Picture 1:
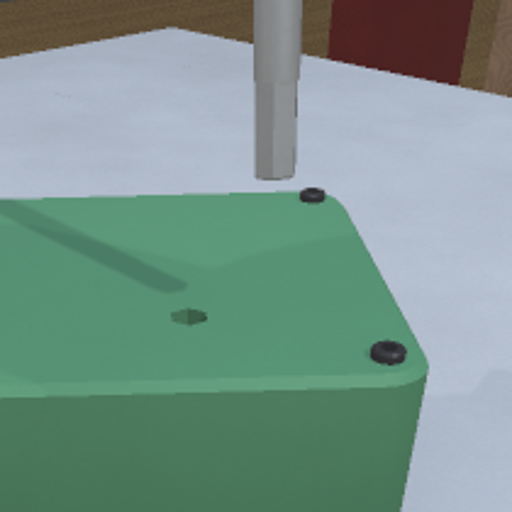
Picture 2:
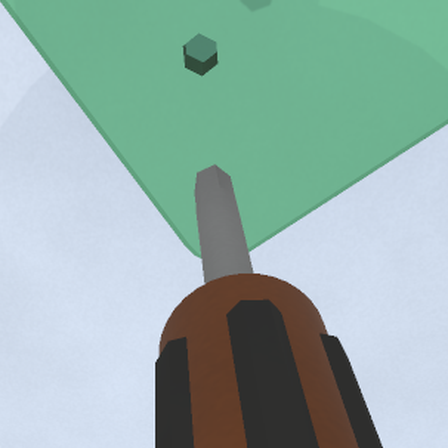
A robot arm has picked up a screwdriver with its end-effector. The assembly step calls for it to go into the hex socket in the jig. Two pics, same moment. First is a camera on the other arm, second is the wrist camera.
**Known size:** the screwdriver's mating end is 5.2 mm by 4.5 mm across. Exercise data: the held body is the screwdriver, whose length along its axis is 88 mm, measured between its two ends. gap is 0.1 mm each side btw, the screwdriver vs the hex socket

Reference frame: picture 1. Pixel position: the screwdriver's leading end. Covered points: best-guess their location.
(275, 177)

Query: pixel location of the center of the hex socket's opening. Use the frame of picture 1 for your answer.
(188, 316)

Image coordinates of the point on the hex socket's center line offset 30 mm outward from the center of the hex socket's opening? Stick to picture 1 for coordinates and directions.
(191, 62)

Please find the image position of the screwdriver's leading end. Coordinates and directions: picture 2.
(212, 183)

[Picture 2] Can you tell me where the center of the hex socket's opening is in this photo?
(200, 55)

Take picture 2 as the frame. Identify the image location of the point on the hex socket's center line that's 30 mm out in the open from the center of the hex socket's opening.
(193, 134)

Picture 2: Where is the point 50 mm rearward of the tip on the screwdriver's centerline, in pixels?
(244, 362)

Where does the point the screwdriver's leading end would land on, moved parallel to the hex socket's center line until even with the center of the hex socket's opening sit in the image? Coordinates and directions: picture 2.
(214, 132)

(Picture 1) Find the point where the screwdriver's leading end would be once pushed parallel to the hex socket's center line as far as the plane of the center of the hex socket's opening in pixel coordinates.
(264, 328)

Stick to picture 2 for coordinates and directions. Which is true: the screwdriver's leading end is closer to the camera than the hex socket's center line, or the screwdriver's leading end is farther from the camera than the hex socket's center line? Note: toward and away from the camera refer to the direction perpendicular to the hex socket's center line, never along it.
farther

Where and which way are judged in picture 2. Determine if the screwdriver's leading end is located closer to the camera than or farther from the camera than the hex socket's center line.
farther

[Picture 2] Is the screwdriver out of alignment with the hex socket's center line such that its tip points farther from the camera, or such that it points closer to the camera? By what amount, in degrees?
farther, 6°

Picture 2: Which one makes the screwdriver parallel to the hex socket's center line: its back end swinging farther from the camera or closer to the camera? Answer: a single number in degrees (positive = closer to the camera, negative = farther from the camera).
-6

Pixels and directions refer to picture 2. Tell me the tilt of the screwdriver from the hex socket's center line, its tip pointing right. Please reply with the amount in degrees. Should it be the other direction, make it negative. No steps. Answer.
-4

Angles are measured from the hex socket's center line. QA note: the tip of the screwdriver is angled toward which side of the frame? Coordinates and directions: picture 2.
Left

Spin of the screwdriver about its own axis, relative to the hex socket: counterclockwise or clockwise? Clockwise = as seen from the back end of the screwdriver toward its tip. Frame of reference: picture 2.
clockwise
